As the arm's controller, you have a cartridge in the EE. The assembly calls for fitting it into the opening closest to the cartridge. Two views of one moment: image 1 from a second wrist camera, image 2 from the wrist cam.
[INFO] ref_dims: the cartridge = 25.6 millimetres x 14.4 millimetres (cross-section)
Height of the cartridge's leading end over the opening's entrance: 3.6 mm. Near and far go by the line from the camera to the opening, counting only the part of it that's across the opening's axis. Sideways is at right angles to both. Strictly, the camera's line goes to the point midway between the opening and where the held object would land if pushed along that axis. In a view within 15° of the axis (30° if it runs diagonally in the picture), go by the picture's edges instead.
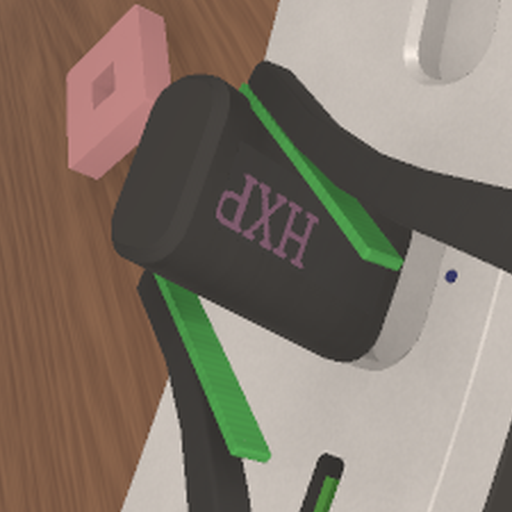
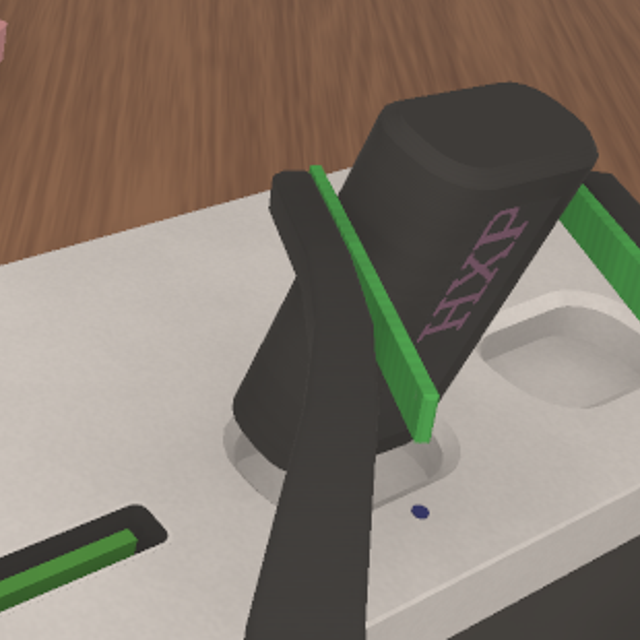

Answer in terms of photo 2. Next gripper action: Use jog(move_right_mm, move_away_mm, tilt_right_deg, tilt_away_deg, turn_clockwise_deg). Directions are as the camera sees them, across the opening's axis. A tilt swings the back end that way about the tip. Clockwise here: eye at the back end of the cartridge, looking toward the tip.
jog(2.9, 2.0, -9, 2, 0)
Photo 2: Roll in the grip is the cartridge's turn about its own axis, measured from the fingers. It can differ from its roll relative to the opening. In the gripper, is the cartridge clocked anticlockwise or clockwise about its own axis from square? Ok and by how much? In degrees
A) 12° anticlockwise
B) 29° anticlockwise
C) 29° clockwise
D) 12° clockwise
B
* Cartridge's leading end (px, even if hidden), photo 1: (364, 282)
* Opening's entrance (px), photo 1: (391, 269)
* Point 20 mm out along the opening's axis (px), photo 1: (301, 228)
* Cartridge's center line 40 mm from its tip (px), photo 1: (198, 183)
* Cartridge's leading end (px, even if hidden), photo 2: (322, 422)
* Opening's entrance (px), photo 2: (342, 442)
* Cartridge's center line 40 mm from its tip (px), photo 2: (466, 175)
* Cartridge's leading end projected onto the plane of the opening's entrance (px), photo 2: (316, 443)
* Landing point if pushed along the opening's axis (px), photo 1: (380, 289)
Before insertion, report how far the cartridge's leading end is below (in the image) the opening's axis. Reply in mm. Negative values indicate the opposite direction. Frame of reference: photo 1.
4
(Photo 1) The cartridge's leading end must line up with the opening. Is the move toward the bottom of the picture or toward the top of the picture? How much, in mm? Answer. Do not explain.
Up, 4 mm
